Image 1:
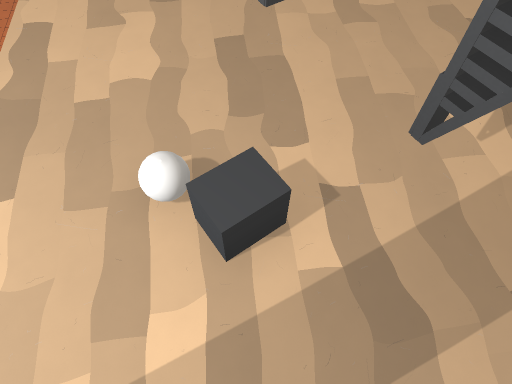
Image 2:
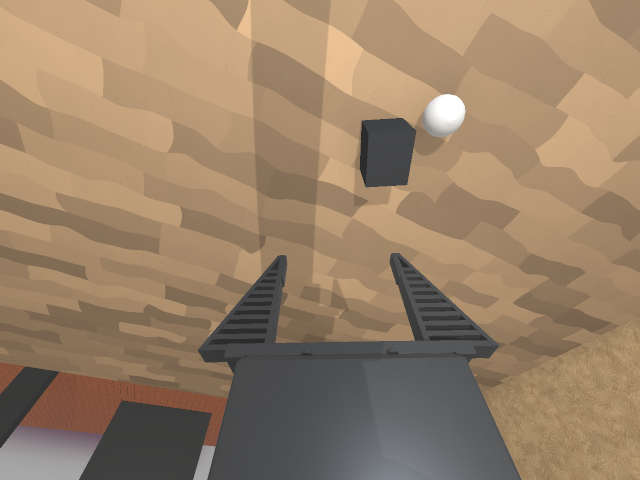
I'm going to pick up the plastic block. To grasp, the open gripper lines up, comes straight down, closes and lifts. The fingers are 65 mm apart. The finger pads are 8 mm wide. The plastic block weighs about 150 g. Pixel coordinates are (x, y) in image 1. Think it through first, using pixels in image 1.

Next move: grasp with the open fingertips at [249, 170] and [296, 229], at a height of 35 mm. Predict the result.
Way in: a finger hits the plastic block at [253, 153].
Answer: A finger hits the plastic block on the way in.
